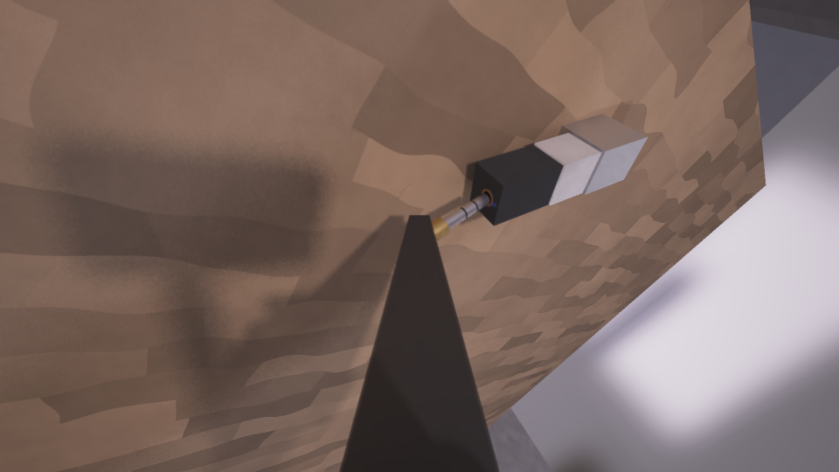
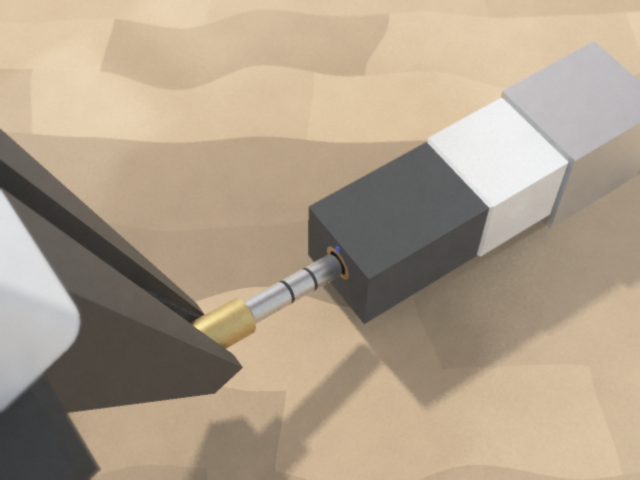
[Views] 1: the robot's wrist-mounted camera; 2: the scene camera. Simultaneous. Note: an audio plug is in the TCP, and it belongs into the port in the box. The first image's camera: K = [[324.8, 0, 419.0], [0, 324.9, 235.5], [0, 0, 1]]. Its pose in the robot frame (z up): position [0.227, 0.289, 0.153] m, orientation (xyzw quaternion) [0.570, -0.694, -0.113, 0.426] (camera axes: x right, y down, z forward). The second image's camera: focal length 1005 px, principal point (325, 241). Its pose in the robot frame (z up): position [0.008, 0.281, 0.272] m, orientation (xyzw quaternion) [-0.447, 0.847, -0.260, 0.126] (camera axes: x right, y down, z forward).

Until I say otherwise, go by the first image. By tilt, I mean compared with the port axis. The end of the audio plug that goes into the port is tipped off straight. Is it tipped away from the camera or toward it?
away
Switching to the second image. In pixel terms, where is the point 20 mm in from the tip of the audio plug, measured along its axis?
(275, 297)
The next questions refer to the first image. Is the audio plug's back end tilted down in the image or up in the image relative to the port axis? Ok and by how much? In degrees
11° down
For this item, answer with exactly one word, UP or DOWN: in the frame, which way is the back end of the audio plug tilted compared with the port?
DOWN
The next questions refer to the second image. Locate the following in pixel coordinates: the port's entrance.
(337, 263)
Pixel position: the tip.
(336, 264)
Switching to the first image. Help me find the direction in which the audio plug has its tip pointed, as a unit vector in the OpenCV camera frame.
[0.79, -0.49, 0.38]
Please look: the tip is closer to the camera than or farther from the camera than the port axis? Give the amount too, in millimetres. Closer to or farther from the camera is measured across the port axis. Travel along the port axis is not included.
0.0 mm
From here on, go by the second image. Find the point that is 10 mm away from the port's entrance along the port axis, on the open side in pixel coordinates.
(305, 281)
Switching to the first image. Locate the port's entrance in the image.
(487, 197)
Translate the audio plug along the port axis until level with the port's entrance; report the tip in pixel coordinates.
(487, 197)
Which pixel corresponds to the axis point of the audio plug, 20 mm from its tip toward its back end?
(458, 216)
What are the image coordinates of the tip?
(486, 198)
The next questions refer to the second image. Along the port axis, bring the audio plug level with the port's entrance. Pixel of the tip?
(338, 263)
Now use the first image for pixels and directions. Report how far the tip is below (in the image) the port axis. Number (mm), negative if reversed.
0.1
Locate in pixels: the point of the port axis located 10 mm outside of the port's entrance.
(471, 203)
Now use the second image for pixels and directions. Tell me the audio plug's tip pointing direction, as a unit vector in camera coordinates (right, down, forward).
[0.76, -0.41, 0.51]
